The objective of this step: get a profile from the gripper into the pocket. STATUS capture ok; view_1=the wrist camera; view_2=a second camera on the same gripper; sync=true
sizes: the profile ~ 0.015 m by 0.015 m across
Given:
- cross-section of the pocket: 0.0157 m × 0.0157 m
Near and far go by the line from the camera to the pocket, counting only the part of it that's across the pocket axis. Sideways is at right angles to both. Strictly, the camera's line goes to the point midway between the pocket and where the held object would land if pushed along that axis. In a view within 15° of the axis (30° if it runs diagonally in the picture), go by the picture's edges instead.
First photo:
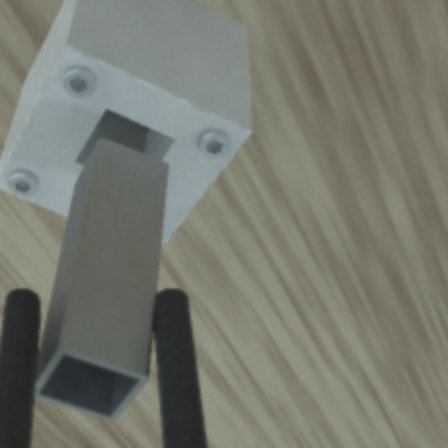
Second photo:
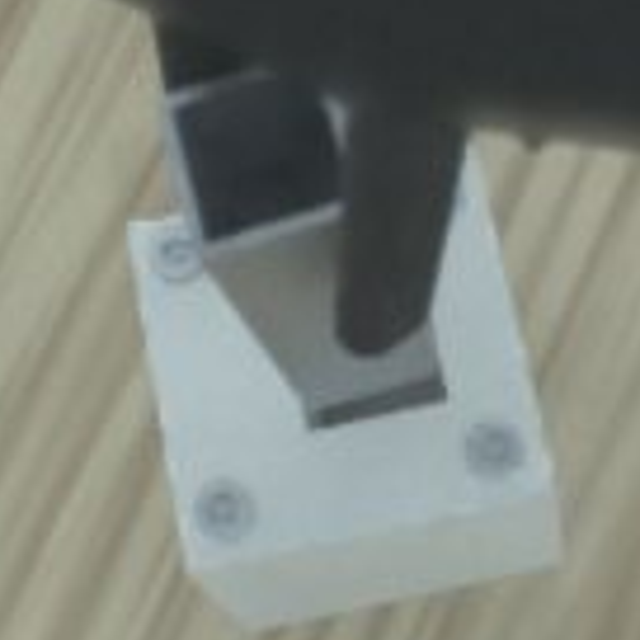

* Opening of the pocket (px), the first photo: [124, 151]
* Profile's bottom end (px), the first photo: [120, 176]
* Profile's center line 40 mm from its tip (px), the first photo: [95, 337]
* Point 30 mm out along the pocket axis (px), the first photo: [110, 254]
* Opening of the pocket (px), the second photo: [363, 349]
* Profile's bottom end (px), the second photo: [355, 327]
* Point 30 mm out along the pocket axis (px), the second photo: [328, 258]
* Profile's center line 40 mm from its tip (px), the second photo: [283, 193]
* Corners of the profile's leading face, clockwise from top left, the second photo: [270, 283], [404, 242], [442, 371], [305, 413]
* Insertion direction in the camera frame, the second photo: [0.12, 0.29, 0.95]
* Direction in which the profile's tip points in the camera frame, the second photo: [0.16, 0.28, 0.95]
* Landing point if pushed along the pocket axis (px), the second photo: [363, 349]
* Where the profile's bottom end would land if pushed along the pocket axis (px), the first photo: [124, 151]
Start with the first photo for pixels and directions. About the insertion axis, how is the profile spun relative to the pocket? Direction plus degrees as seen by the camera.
CCW 4°
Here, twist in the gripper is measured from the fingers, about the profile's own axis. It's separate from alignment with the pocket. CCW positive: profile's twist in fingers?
-21°
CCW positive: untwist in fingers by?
+21°
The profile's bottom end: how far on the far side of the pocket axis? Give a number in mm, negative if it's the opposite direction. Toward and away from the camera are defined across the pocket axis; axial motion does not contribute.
0.0
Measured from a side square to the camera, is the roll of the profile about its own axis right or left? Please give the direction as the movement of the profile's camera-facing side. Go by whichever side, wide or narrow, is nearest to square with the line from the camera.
Right
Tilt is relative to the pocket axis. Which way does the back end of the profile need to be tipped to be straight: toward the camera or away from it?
The back end needs to be tipped toward the camera.
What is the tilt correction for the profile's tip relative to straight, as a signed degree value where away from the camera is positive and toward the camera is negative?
+2°
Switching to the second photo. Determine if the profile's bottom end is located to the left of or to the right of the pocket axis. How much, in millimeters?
0.0 mm
